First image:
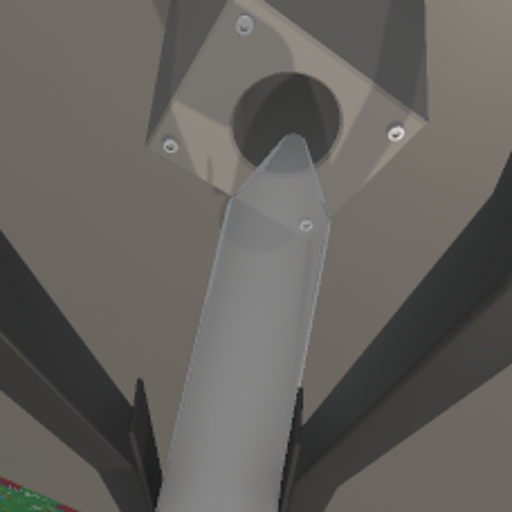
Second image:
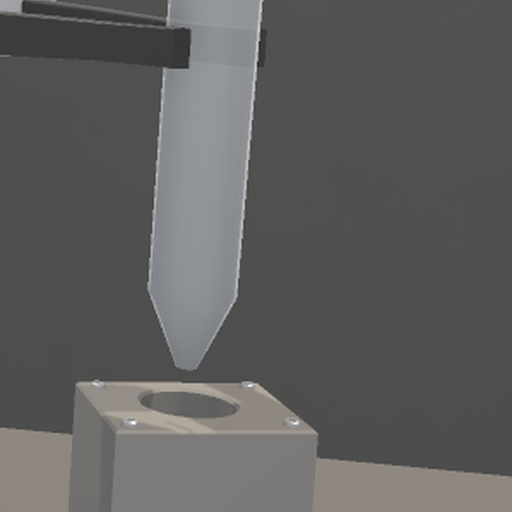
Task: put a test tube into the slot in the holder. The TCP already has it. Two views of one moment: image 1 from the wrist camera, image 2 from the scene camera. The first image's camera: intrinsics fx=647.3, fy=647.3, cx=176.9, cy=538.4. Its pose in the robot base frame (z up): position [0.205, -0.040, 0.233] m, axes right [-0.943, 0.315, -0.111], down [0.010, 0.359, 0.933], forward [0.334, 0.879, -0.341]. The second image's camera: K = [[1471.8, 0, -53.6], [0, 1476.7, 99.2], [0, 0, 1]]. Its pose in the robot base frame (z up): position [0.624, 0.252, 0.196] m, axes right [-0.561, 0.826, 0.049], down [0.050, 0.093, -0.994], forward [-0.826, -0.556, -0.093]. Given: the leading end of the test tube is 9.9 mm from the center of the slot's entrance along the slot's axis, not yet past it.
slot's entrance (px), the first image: (285, 129)
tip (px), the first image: (293, 144)
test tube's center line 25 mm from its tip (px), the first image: (276, 228)
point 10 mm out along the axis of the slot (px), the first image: (283, 157)
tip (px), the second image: (186, 365)
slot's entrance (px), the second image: (188, 402)
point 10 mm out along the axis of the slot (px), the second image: (190, 368)
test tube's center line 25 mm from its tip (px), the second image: (192, 285)
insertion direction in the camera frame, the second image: [-0.05, 0.99, 0.09]
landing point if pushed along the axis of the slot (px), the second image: (184, 398)
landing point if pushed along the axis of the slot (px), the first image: (295, 116)
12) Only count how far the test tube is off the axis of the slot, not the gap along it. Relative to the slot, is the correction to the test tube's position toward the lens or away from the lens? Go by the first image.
Away from the lens
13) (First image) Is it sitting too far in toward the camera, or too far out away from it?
Too far in toward the camera
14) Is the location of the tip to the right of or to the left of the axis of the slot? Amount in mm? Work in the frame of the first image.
2 mm right
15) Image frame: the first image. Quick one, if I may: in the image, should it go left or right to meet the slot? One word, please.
left
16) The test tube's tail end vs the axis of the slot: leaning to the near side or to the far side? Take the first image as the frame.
far side
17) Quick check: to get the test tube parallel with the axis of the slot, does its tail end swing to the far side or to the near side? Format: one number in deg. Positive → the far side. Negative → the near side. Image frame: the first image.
-6
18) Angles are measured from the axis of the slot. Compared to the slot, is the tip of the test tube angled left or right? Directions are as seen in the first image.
Right.
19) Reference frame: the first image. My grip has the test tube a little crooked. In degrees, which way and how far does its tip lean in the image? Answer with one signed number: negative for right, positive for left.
-7°
